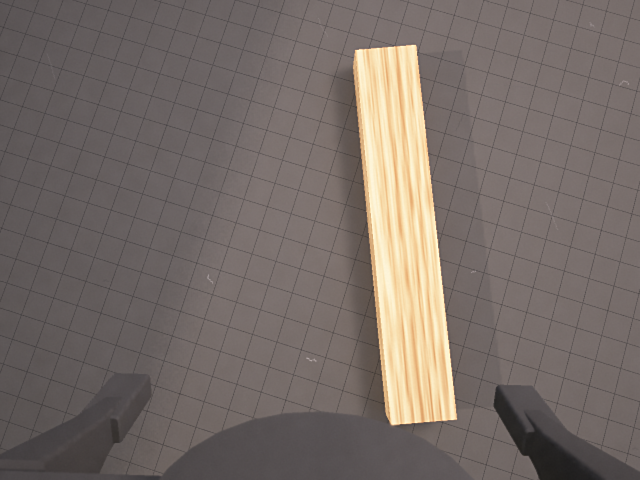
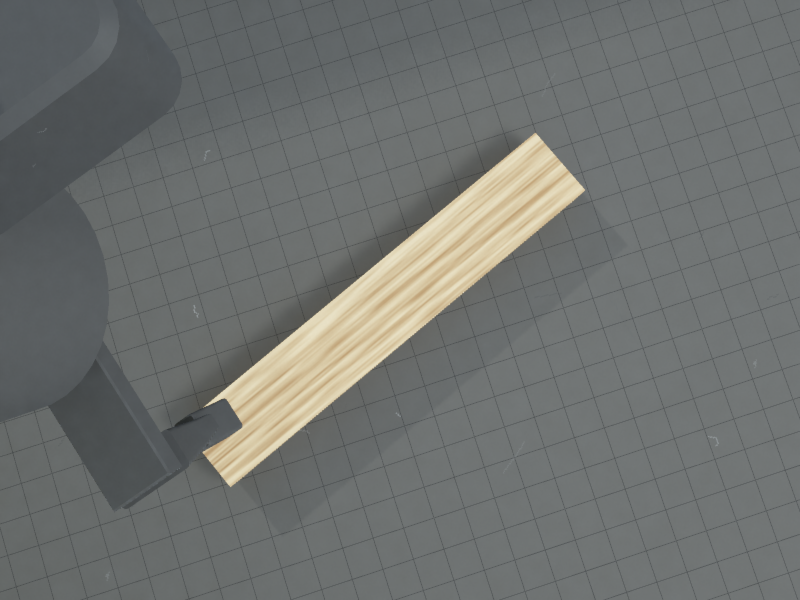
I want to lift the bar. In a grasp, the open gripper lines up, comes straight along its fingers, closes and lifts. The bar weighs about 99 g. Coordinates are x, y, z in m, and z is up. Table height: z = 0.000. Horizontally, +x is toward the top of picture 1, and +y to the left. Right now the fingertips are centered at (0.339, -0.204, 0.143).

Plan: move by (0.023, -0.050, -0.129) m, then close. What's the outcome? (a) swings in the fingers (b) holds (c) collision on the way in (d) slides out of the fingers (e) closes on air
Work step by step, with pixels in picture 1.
Open fingertips: (324, 292) and (493, 297)
Their height above the table: 0.014 m
Way in: clear.
The fingers overlap it by 0.008 m from their tips.
Width at the pads: 0.037 m
Once gripped, the pads press on it about 5° from head-on.
Weight: about 99 g
Center of mass: (400, 229)
The pads can hold that.
Answer: b
